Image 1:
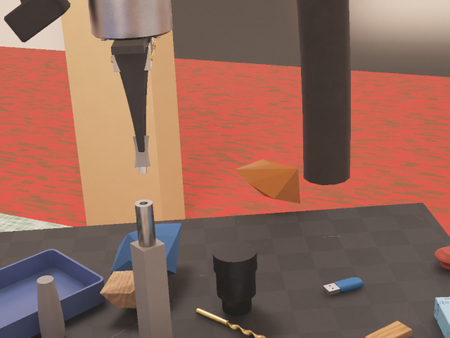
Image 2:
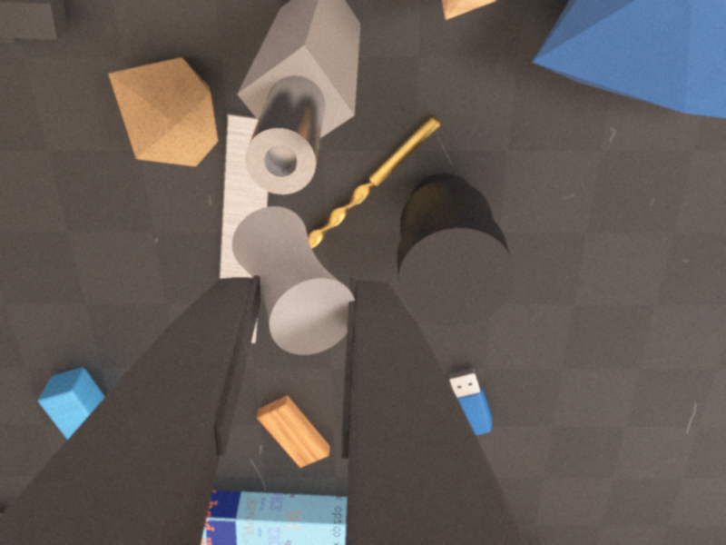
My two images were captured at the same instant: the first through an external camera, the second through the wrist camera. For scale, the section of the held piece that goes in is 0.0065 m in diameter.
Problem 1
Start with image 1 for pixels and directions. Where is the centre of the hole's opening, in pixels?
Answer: [143, 203]
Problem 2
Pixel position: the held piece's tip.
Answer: [143, 173]
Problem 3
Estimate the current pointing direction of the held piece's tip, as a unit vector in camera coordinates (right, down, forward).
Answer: [0.06, 1.00, 0.00]
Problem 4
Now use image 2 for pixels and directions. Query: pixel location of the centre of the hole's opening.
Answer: [280, 162]
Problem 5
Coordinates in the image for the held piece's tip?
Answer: [262, 228]
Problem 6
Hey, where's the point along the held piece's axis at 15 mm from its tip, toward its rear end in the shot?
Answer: [285, 269]
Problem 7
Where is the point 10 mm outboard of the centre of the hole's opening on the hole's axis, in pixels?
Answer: [274, 182]
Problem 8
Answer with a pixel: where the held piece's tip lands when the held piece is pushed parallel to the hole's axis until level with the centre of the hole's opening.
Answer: [278, 169]
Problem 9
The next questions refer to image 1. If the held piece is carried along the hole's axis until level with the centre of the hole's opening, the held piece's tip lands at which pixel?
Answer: [145, 203]
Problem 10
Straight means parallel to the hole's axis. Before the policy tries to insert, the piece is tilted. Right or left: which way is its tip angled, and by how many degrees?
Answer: Left, 1.7 degrees
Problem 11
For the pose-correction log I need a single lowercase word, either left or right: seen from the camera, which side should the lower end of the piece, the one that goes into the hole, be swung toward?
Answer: right
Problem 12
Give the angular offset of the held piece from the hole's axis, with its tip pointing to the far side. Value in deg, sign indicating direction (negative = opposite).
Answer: -21.7
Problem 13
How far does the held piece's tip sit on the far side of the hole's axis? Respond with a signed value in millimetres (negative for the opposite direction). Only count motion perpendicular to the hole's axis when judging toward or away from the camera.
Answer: -1
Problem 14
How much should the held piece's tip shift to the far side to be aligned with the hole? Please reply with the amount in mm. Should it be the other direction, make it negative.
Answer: +1
